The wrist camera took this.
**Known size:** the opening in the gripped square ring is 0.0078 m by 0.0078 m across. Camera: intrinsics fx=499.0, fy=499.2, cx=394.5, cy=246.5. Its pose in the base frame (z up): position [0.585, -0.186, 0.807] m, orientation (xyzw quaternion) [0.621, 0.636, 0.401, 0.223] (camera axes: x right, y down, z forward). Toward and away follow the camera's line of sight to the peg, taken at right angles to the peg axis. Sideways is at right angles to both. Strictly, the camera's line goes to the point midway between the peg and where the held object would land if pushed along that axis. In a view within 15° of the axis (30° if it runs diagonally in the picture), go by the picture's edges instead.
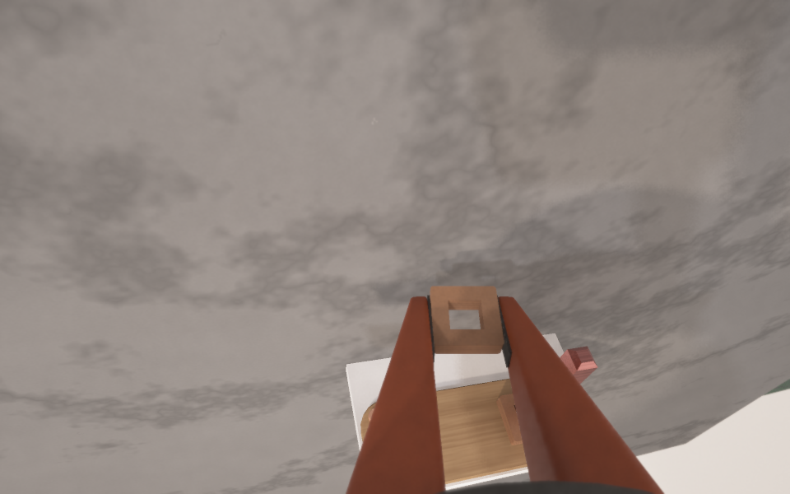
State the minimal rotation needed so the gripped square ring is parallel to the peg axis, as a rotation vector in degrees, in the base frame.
[0, 2, -7]

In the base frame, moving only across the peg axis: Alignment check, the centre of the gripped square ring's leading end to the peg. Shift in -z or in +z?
+z

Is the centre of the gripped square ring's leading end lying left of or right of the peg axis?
left

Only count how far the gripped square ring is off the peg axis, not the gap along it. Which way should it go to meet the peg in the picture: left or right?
Right

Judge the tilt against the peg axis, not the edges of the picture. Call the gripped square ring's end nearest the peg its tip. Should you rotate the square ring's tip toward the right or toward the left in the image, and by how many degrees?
Toward the left, 6°

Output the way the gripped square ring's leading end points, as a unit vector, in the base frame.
[0.99, 0.12, 0.04]

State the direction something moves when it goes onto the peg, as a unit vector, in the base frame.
[1.00, 0.00, 0.00]

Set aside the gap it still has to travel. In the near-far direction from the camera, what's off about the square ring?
It's too near the camera.

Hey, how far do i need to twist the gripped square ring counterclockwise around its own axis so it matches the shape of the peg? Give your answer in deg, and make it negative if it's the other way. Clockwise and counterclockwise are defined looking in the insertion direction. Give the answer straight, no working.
13

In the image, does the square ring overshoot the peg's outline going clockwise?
Yes.

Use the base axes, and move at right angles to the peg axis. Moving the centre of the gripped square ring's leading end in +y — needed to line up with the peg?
yes
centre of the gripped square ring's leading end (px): (463, 324)
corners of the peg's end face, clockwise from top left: (575, 350), (587, 349), (593, 361), (581, 363)
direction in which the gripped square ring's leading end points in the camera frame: [0.00, 0.63, 0.78]
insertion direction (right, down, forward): [-0.13, 0.61, 0.78]
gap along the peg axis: 15 mm
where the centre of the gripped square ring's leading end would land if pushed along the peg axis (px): (450, 352)
